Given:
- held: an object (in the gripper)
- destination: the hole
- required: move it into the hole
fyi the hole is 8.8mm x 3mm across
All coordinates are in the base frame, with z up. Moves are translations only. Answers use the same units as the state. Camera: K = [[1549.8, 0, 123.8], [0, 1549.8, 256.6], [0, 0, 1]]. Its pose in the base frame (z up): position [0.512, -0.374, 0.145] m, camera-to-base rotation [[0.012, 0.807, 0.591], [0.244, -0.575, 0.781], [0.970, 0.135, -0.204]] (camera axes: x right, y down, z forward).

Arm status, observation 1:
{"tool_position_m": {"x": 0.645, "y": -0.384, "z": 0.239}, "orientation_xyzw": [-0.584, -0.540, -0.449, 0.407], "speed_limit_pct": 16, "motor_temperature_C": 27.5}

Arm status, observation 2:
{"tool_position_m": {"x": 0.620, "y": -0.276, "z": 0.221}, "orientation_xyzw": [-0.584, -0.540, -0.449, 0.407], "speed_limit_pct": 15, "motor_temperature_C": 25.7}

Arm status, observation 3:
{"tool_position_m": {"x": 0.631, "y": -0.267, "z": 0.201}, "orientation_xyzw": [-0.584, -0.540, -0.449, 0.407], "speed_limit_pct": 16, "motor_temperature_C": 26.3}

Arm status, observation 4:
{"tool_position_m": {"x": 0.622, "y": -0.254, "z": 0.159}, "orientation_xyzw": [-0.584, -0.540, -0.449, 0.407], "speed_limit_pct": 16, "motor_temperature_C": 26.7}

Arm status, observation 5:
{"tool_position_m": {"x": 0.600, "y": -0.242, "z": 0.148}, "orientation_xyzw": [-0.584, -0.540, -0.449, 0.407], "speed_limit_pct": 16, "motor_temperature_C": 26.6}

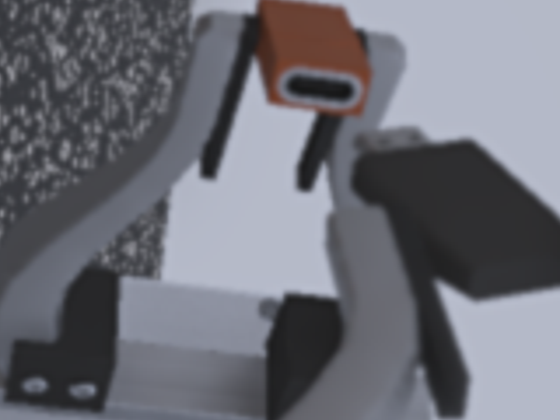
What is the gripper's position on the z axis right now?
0.148
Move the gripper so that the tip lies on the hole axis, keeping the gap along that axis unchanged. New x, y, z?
{"x": 0.601, "y": -0.243, "z": 0.143}
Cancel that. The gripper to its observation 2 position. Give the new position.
{"x": 0.620, "y": -0.276, "z": 0.221}
